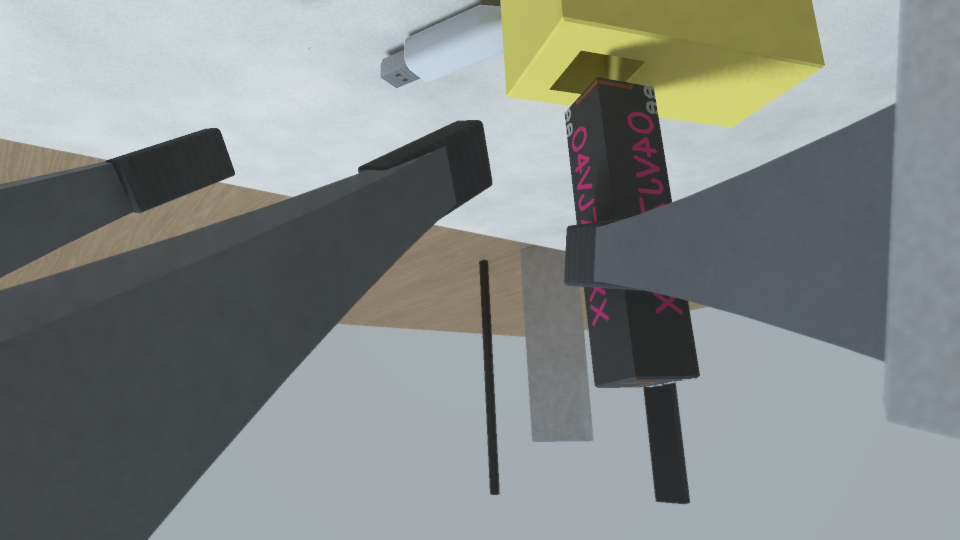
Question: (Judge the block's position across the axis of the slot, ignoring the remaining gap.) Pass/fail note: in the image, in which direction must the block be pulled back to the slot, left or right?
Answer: Left

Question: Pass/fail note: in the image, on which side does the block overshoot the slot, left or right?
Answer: Right

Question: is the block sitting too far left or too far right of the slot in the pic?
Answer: too far right

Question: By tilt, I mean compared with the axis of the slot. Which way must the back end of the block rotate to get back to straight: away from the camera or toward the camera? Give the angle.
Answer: Away from the camera, 2°

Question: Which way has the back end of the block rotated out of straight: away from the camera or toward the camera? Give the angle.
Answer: Toward the camera, 2°

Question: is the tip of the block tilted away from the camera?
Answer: yes
